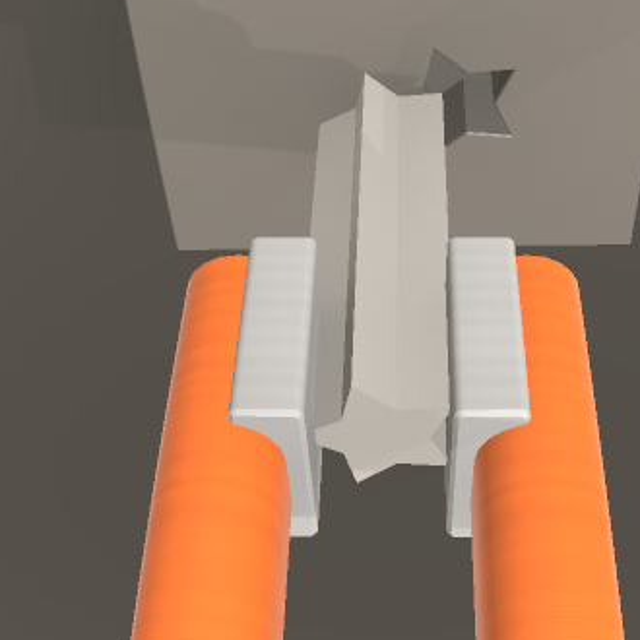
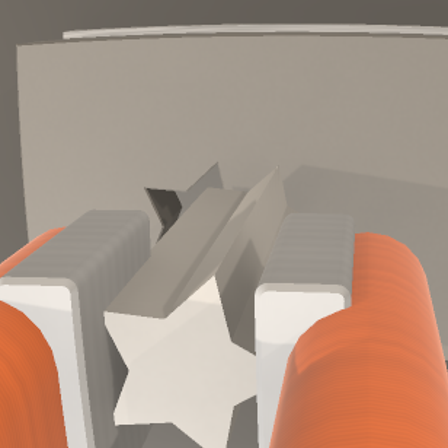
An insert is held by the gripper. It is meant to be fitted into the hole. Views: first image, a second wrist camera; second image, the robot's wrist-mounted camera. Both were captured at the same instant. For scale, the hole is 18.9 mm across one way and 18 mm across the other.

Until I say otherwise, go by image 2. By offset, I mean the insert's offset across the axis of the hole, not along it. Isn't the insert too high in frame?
Yes

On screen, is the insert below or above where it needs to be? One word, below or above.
above

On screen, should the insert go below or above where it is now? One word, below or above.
below

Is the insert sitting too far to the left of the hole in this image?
No
